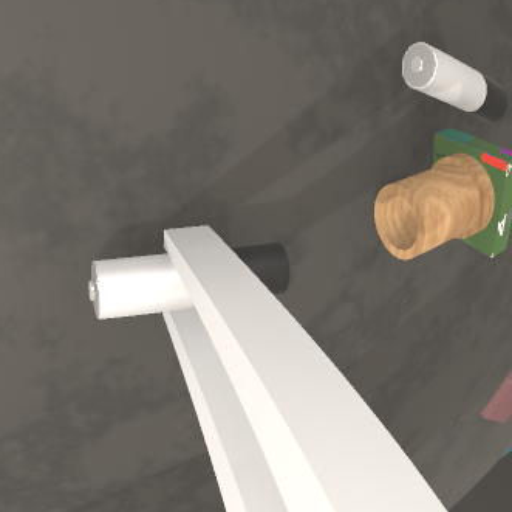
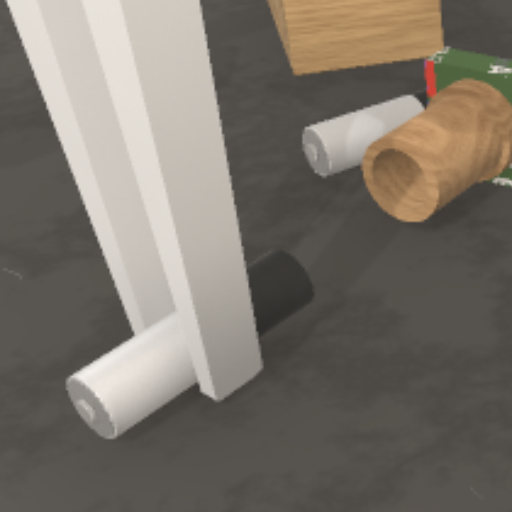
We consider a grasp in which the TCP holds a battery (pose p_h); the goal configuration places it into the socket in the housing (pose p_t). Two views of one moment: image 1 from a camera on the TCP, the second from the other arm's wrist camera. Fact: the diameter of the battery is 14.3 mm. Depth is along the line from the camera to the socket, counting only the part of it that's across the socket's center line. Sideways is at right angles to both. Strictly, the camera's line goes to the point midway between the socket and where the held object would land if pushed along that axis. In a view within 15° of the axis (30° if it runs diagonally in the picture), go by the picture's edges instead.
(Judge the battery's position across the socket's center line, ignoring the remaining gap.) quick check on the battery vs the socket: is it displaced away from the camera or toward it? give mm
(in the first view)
away from the camera, 4 mm

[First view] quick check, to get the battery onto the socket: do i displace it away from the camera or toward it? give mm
toward the camera, 4 mm

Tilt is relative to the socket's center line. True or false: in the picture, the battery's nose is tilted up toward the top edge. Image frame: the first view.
False

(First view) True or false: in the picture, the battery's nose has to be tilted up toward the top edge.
True
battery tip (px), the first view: (278, 267)
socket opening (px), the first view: (398, 222)
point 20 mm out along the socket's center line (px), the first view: (350, 241)
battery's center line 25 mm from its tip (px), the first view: (192, 279)
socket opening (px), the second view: (399, 180)
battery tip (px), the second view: (291, 277)
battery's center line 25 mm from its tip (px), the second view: (197, 338)
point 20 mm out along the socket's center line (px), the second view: (347, 216)
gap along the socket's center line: 43 mm
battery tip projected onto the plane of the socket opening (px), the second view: (409, 194)
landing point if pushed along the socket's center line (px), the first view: (390, 225)
